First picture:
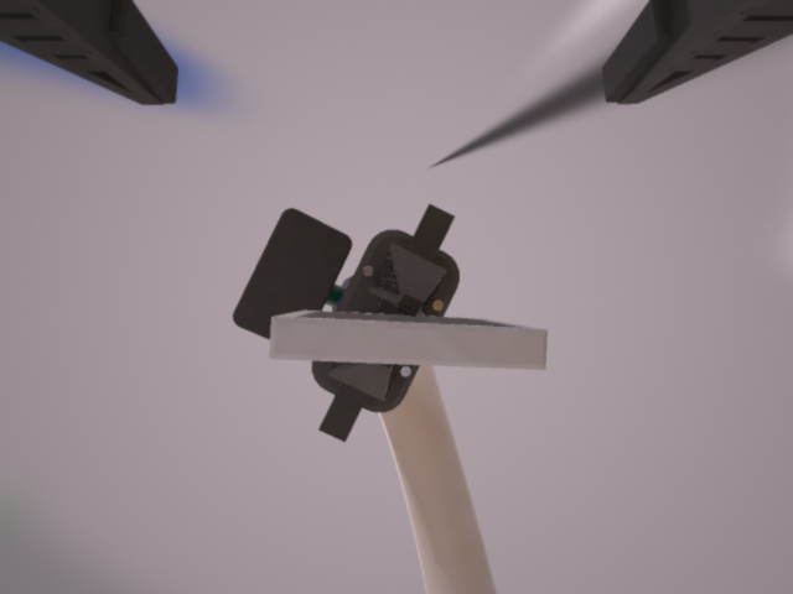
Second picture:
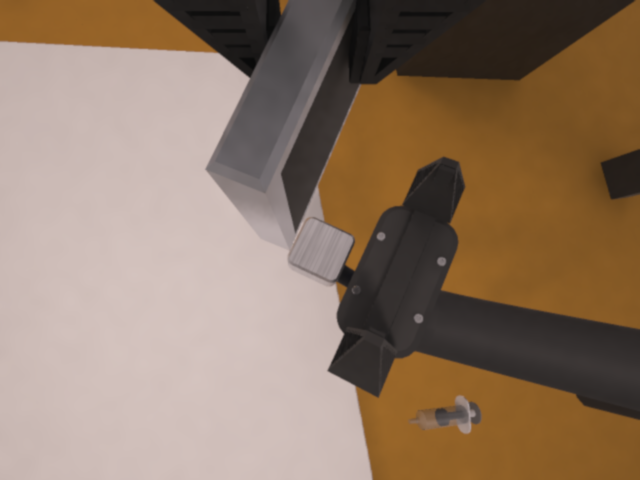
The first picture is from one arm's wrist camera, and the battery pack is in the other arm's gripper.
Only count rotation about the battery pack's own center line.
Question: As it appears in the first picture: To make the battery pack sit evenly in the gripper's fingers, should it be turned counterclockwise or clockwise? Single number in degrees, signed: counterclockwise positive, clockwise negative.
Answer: -23

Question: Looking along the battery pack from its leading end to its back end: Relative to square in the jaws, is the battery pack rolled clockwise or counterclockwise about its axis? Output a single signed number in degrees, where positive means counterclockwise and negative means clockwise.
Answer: 23

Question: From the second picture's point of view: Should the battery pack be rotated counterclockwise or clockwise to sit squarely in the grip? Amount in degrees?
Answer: 23° counterclockwise

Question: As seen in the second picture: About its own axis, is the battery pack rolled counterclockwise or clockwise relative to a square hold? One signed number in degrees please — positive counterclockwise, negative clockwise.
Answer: -23

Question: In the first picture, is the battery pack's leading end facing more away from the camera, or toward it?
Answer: Toward
